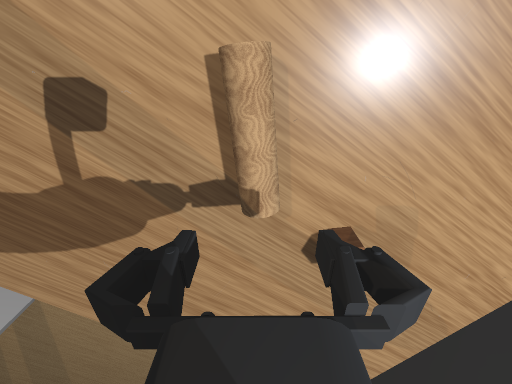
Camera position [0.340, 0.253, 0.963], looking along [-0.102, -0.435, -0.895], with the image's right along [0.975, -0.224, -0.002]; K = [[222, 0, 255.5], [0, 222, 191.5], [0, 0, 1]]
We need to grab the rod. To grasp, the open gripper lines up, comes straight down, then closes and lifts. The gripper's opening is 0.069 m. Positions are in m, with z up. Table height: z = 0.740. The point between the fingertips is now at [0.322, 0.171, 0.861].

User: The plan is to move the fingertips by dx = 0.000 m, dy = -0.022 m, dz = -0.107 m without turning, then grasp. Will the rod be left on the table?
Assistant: No

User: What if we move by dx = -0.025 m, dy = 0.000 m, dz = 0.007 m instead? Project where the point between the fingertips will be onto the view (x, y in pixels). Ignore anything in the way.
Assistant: [214, 259]

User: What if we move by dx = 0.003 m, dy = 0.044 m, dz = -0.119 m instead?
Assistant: [249, 127]
